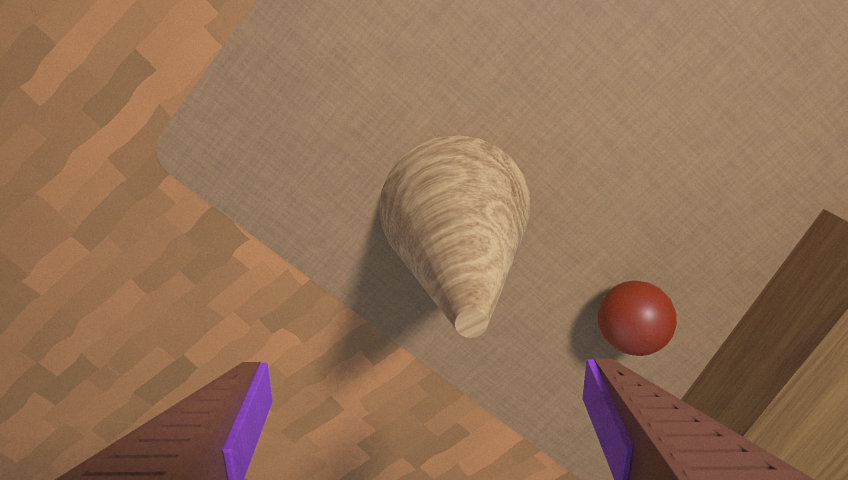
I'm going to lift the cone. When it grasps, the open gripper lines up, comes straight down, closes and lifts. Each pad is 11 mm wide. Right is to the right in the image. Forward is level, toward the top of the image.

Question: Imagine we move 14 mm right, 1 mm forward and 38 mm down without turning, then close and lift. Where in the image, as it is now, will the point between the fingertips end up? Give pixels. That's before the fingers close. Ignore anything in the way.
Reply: (474, 300)

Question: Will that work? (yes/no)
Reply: yes
